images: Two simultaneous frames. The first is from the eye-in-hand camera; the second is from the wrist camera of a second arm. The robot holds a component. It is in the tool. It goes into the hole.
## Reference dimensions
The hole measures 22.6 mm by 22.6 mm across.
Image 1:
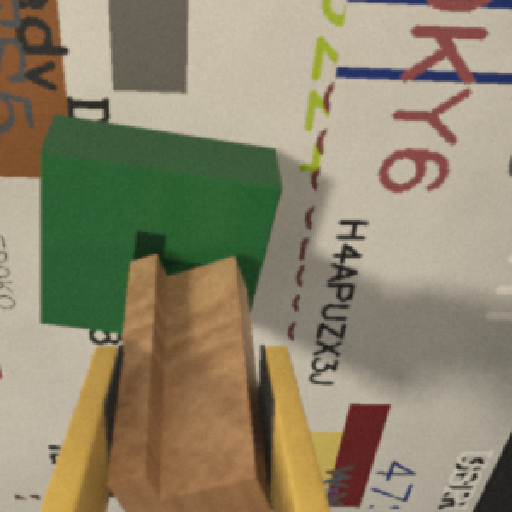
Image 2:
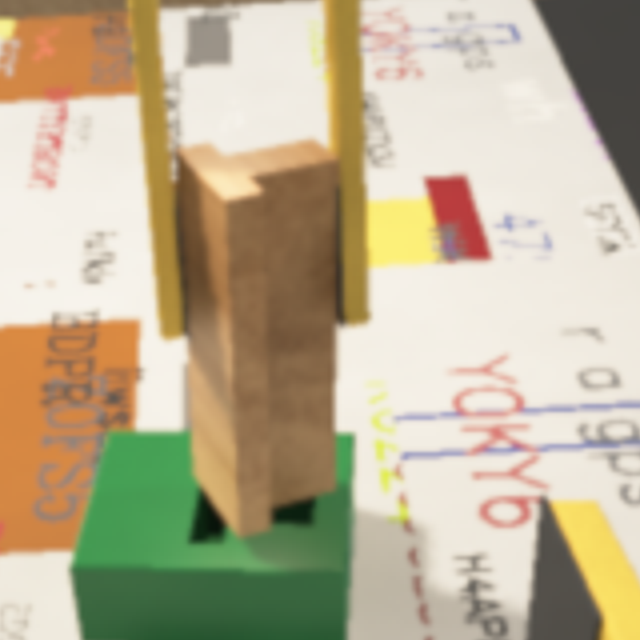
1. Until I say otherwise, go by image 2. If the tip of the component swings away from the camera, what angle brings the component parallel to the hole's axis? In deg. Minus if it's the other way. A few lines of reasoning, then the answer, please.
If it were straight, the component would be seen about 53° from end-on
It's seen about 55° from end-on
Its back end leans 55 - 53 = 2° away from the camera, so its tip points towards the camera
Answer: +2
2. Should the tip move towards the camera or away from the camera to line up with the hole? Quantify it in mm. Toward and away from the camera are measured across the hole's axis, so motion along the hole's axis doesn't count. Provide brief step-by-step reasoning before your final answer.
Image 2: tip at [271, 491], hole at [254, 507]
Image 1: tip at [194, 287], hole at [180, 280]
Let g be the gap along the axis, d the offset away from image 2's camera, and s the offset to the right in image 2
s ≈ 3.2 mm
In image 2 it looks 3.0 mm out along the axis: 0.8 g + 0.6 d = 3.0
In image 1 it looks 1.6 mm out along the axis: 0.57 g - 0.82 d - 0.01 s = 1.6
Solving: g = 3.4 mm, d = 0.4 mm
Answer: Towards, 0.4 mm
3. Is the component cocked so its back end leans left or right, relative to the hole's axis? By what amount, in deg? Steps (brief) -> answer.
Tip at [271, 491]
50 mm back along its center line: [265, 243]
If it were straight, that would be at [259, 247]
The difference has a component of 6.2 px right
At about 6.03 px/mm, that's 6.2 / 6.03 = 1.0 mm
Its back end leans asin(1.0 / 50) = 1° that way, so its tip points left
Answer: Right, 1°
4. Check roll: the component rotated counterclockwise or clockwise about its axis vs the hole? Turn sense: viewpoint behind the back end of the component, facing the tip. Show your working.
Across its tip, its midline runs from [215, 505] to [325, 476]
Matched to the hole, that would run from [212, 489] to [330, 492]
So it's rolled about 28° counterclockwise
Answer: Counterclockwise
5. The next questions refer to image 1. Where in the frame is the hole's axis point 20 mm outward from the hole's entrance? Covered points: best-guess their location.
[178, 334]
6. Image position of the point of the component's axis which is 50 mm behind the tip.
[197, 446]
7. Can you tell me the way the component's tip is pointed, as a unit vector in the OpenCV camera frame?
[-0.02, -0.67, 0.74]
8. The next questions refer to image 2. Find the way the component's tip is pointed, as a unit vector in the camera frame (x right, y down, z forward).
[0.03, 0.78, 0.63]
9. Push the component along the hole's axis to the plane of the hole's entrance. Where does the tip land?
[271, 505]
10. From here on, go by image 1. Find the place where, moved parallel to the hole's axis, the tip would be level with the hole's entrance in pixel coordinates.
[194, 279]
